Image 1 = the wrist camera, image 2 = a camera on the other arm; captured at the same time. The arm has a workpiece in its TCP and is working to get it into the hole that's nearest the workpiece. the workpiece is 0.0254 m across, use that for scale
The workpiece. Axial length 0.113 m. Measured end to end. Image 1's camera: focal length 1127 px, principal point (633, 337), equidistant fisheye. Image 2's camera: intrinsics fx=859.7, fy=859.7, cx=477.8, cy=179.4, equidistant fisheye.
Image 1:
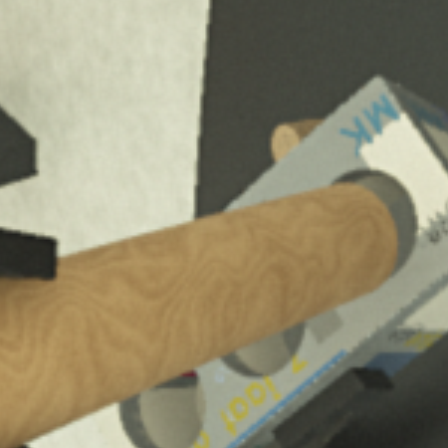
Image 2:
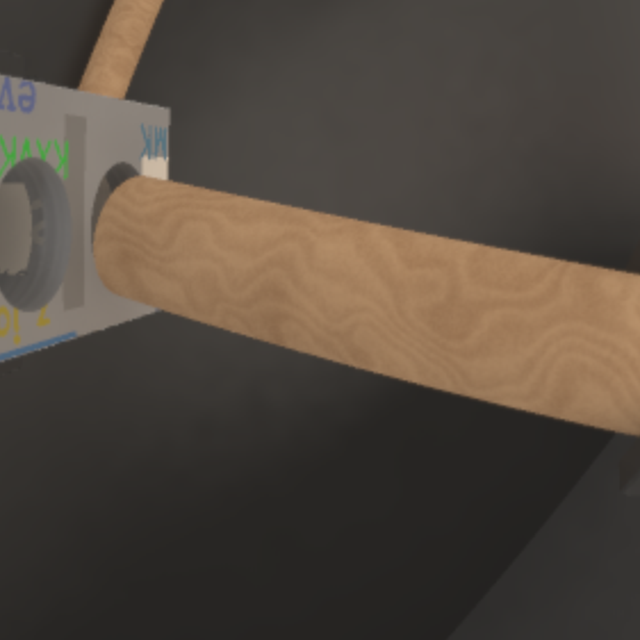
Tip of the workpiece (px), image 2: (136, 236)
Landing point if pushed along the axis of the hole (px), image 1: (357, 242)
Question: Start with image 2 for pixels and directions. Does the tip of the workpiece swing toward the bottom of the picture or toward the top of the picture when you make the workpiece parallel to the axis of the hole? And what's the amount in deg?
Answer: Down, 9.0°
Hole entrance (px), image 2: (122, 226)
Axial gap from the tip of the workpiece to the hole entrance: 5 mm
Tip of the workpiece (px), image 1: (348, 240)
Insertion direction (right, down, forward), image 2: [-1.00, -0.02, 0.08]
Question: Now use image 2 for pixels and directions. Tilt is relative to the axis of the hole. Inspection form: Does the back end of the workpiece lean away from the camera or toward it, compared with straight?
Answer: The back end leans 13.8° toward the camera.
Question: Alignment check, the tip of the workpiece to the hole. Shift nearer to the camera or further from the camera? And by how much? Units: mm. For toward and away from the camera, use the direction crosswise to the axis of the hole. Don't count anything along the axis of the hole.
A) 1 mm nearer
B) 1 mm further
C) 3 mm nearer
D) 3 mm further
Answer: D
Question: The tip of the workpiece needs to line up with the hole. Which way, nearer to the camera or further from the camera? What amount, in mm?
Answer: Further, 3 mm
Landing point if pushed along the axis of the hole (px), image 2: (115, 235)
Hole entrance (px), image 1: (362, 227)
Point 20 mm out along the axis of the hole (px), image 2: (208, 230)
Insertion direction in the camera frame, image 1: [0.20, 0.01, 0.98]
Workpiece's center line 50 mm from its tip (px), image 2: (346, 290)
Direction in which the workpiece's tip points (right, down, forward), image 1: [0.31, -0.25, 0.92]
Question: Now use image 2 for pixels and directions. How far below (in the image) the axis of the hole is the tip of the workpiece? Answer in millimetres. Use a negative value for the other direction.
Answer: 2
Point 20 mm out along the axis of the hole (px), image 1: (322, 217)
